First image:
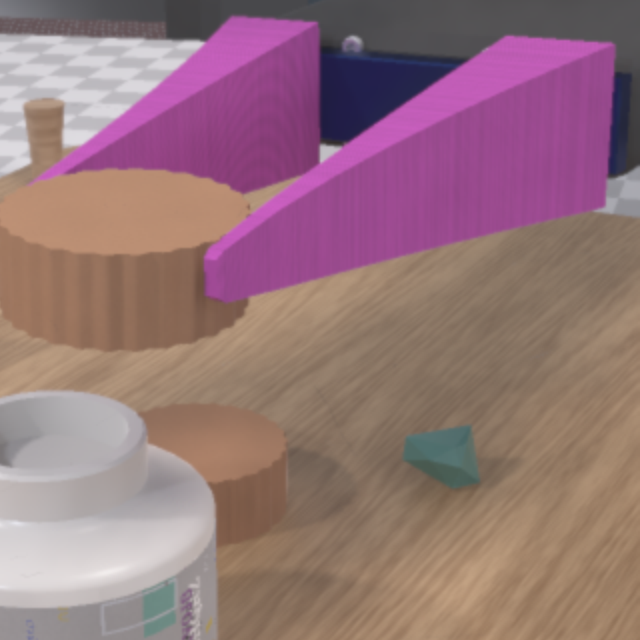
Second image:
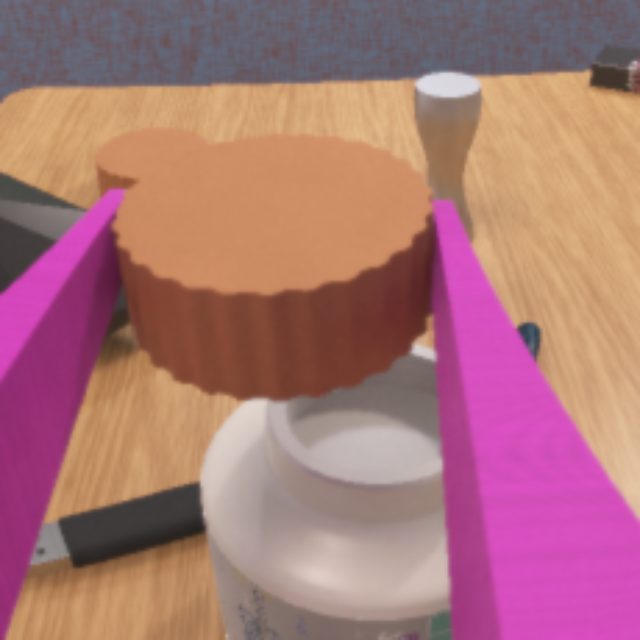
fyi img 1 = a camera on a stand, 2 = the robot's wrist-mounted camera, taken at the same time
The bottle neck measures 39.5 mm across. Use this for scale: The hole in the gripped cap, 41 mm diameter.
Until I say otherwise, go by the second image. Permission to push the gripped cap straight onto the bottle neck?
No. Swing the gripped cap's rear end 2° right, pivoting on its lower end. Shift the gripped cap 15.2 mm right and 6.1 mm away from the camera. Then push it straight on.
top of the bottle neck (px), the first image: [45, 431]
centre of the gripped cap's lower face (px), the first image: [123, 300]
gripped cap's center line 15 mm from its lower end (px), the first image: [122, 223]
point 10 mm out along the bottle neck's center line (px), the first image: [42, 384]
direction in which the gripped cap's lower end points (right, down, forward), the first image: [0.04, 0.90, 0.44]
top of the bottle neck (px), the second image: [378, 406]
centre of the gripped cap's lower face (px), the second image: [281, 302]
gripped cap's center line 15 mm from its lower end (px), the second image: [273, 219]
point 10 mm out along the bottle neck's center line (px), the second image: [379, 363]
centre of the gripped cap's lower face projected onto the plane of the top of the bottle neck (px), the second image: [289, 432]
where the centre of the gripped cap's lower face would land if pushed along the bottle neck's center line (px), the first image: [128, 436]
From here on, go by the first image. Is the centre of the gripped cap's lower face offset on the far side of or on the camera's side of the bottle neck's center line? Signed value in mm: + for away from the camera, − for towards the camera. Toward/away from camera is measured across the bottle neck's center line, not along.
-4.1
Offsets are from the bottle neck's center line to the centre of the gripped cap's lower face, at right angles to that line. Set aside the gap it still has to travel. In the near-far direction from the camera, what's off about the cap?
It's too near the camera.
